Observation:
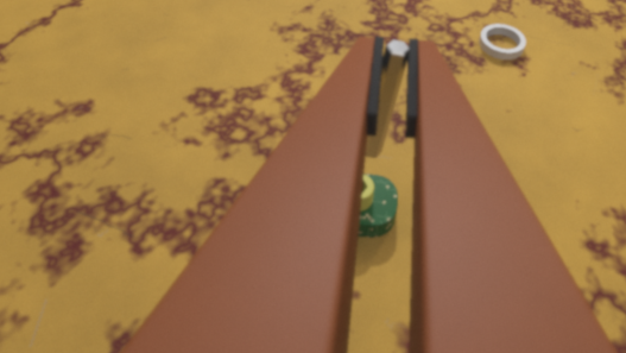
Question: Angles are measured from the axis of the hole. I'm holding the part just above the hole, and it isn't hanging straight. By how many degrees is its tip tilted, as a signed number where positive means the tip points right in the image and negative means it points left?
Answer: -6.6°

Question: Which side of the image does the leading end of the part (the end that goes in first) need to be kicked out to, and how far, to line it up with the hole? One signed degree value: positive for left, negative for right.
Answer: -6.6°

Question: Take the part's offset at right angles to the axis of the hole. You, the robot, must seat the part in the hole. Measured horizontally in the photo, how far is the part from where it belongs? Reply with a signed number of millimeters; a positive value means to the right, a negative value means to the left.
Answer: +3.7 mm

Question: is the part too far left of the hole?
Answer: no

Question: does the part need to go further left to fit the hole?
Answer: yes

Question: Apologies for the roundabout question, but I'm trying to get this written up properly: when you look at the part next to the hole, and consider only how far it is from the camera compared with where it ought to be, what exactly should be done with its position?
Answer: Move it farther from the camera

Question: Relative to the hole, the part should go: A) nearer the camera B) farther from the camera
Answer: B

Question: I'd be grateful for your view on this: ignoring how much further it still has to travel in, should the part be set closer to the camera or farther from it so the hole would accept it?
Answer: farther
